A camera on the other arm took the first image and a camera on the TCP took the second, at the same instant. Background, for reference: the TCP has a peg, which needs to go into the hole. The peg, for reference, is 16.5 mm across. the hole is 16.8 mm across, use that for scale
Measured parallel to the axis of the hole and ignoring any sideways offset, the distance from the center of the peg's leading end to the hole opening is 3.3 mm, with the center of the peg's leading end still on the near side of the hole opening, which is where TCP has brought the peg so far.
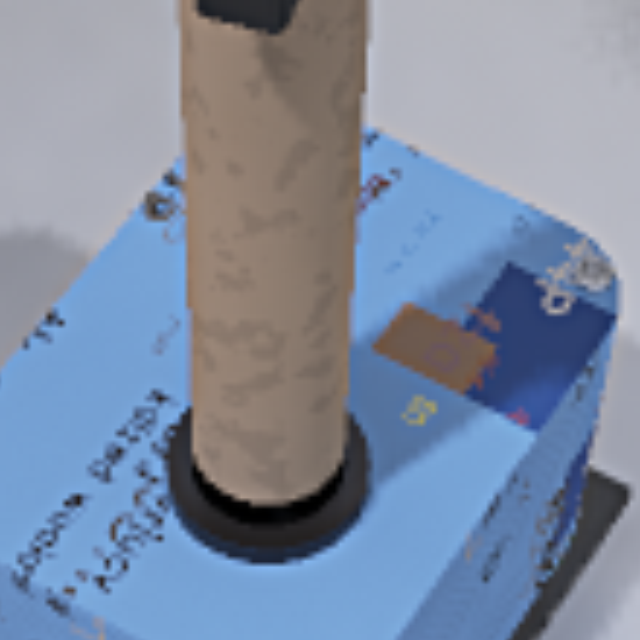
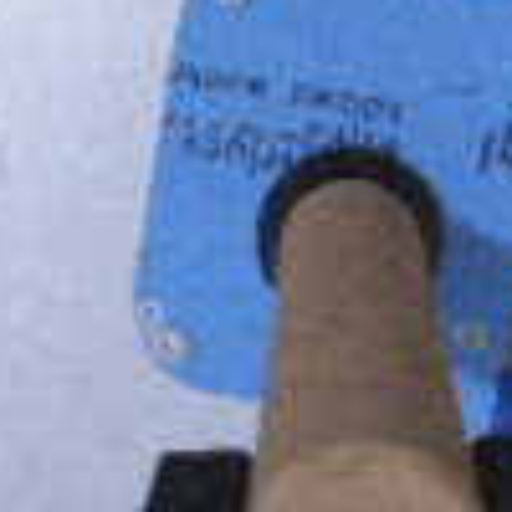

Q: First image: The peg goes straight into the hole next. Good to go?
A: Yes. It's lined up and straight, so slide it straight in.
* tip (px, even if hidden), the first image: (268, 444)
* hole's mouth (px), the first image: (268, 462)
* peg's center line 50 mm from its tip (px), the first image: (272, 130)
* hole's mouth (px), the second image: (350, 241)
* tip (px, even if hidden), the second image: (350, 247)
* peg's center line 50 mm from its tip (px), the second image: (356, 360)
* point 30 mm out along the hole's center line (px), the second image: (353, 301)
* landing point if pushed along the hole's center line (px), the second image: (350, 241)
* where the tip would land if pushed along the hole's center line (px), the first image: (268, 462)
